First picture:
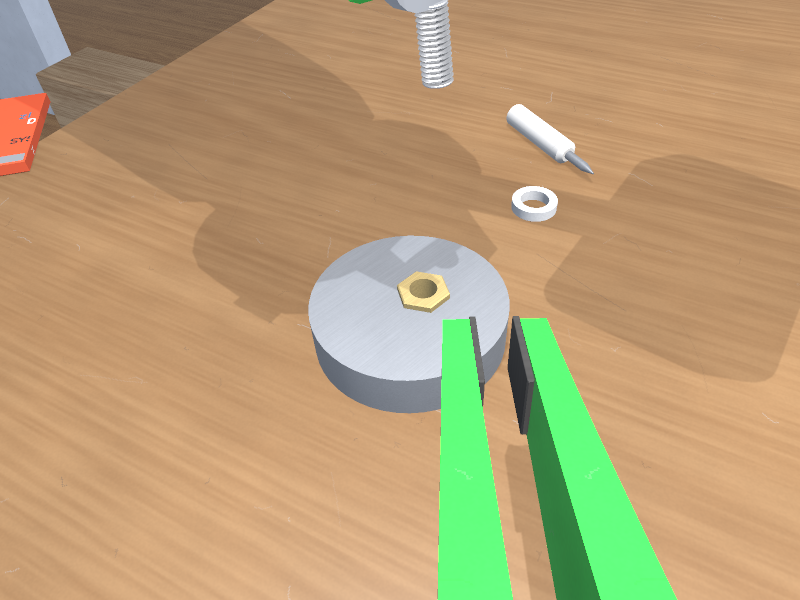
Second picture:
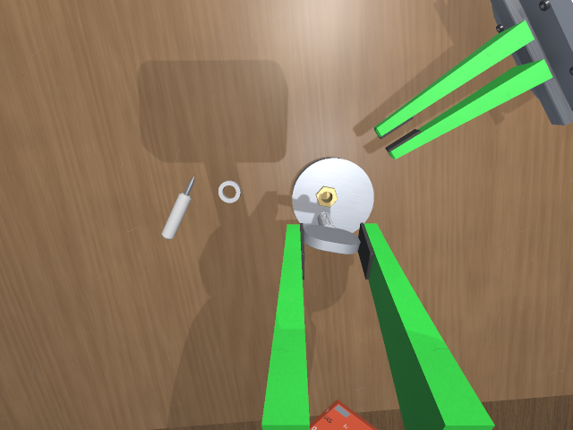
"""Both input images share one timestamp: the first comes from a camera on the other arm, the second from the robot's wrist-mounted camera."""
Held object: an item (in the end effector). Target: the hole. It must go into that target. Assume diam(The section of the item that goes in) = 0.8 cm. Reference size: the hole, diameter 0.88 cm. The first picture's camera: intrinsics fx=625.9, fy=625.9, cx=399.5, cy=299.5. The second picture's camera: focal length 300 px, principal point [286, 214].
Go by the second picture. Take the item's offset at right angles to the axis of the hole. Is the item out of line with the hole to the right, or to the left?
left
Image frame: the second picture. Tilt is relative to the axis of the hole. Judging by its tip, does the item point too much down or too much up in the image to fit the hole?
up
